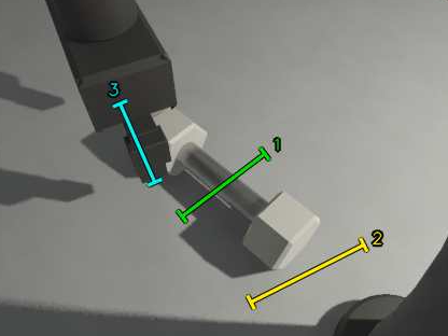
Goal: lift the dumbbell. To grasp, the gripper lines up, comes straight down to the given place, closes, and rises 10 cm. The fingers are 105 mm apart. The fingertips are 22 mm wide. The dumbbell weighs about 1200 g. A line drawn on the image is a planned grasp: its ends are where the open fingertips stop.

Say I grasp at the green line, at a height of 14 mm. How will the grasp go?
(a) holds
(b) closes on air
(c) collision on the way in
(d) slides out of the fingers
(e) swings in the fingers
a
